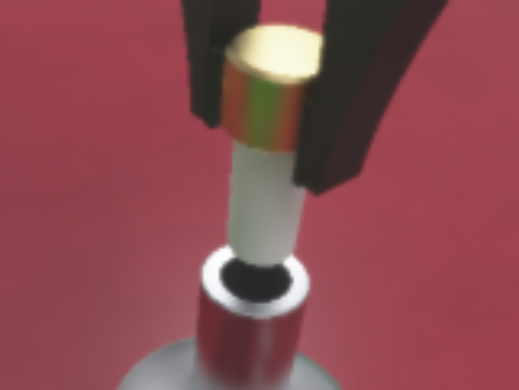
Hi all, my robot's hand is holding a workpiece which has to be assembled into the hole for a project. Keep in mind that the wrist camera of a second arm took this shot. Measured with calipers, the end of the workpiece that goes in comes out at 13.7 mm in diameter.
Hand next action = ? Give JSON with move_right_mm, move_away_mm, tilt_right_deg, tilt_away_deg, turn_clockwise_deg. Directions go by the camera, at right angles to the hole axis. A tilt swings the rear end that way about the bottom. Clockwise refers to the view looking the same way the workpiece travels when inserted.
{"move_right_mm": 0.0, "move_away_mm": -0.1, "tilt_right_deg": 0, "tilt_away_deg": 0, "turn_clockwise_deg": 0}
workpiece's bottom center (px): (260,243)
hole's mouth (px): (255,277)
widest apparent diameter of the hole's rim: 75 px
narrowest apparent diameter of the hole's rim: 49 px
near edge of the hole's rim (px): (252,302)
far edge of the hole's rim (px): (259,253)
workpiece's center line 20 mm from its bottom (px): (272,154)
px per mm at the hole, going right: 5.2
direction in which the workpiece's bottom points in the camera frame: [-0.06, 0.68, 0.73]
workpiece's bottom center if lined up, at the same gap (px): (260,243)
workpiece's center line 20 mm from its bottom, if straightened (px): (272,154)
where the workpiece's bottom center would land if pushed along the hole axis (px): (255,276)
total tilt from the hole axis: 0°
